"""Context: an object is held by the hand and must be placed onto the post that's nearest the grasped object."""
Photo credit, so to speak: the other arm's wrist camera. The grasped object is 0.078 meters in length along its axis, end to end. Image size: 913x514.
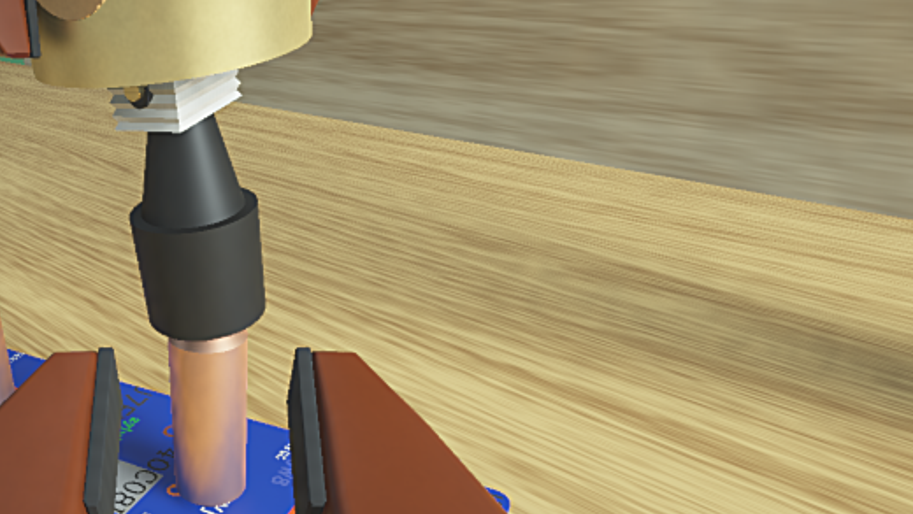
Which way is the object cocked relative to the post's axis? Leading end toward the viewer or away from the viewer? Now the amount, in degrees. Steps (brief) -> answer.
If it were straight, the object would be seen about 65° from end-on
It's seen about 62° from end-on
Its top leans 65 - 62 = 3° toward the viewer, so its leading end points away from the viewer
Answer: away, 3 deg
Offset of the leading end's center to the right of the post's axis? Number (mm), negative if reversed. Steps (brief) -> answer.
Leading end at (207, 311), post at (207, 325)
Gap along the axis ≈ 2.6 mm
Pushed straight on, it lands at (207, 322)
Its miss has a component of 0.1 px to the right
Scale that way ≈ 4.69 px/mm
Offset = 0.1 / 4.69 = 0.0 mm
Answer: 0.0
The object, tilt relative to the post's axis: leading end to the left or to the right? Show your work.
Leading end at (207, 311)
50 mm back along its center line: (171, 47)
If it were straight, that would be at (201, 41)
The difference has a component of 30.6 px to the left
At about 5.89 px/mm, that's 30.6 / 5.89 = 5.2 mm
Its top leans asin(5.2 / 50) = 6° that way, so its leading end points to the right
Answer: right
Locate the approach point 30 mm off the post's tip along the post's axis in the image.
(204, 180)
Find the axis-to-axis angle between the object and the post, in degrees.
7 deg
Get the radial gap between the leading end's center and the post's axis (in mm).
1.8 mm
